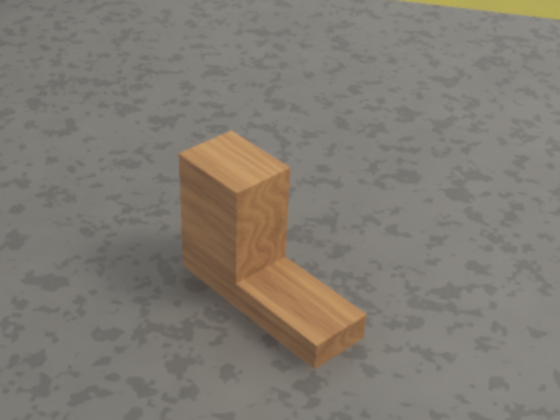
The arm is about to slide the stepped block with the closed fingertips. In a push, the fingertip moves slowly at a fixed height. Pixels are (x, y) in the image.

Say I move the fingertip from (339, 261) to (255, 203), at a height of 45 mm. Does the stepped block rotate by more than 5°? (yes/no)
yes
